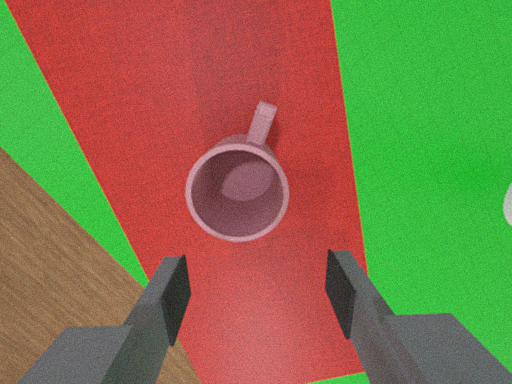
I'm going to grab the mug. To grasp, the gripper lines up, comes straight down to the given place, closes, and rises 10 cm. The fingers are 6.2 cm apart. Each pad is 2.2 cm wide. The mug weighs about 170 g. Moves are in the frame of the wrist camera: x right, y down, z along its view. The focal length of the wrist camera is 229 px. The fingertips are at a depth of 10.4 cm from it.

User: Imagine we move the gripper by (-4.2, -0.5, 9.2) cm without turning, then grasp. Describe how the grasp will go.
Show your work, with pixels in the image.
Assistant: Open fingertips: (170, 230) and (243, 227)
Their height above the table: 4.6 cm
Way in: a finger hits the mug at (241, 236).
Answer: A finger hits the mug on the way in.

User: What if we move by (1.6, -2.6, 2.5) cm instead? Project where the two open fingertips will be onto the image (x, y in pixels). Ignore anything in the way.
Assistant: (229, 211) and (340, 207)

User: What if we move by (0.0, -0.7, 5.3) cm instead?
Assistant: (212, 235) and (302, 232)

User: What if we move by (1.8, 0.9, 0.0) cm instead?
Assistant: (228, 295) and (365, 290)

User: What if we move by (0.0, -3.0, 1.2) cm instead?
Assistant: (196, 207) and (318, 202)

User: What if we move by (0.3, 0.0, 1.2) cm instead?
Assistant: (202, 266) and (325, 261)

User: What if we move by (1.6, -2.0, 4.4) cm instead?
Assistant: (233, 219) and (329, 215)

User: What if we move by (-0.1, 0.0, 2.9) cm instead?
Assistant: (201, 256) and (308, 252)

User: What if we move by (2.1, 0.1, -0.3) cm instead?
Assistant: (234, 278) and (375, 273)
